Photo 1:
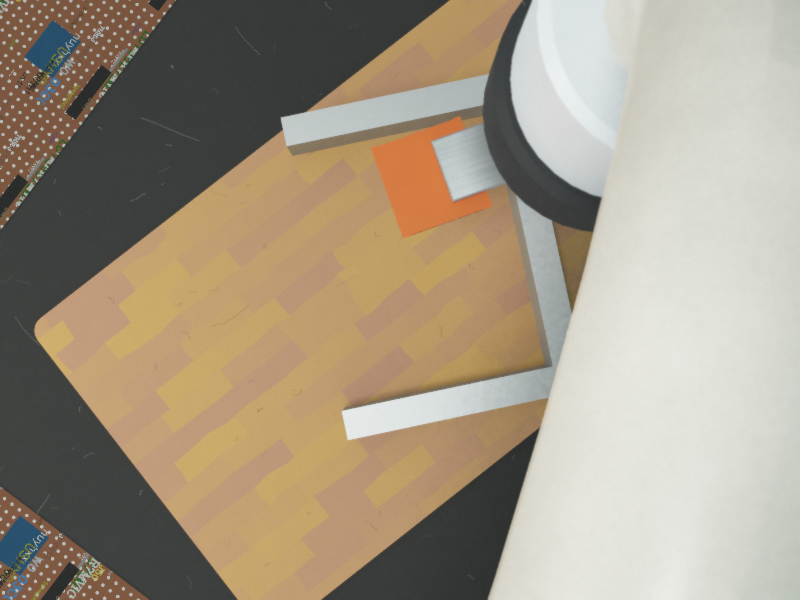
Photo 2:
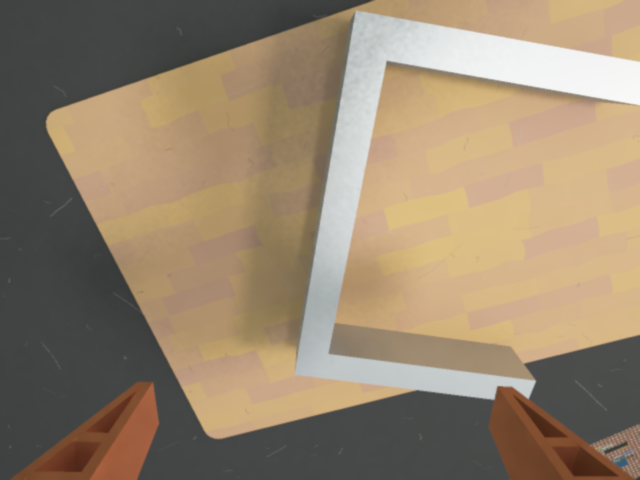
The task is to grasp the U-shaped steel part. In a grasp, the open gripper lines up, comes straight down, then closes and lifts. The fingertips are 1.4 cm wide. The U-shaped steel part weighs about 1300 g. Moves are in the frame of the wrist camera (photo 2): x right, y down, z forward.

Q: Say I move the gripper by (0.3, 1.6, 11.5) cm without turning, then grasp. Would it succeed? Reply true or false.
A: false

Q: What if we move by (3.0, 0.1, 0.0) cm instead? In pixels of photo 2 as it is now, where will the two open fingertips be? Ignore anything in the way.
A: (271, 407) and (607, 411)

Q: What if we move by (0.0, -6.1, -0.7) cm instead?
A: (144, 166) and (504, 173)

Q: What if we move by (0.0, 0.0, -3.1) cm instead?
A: (93, 464) and (556, 469)

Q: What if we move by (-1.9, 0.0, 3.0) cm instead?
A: (132, 367) and (398, 371)

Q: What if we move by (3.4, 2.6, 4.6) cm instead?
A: (295, 426) and (533, 428)

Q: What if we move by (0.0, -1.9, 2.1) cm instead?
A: (181, 317) and (466, 321)

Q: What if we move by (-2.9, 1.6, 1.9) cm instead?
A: (86, 432) and (375, 435)
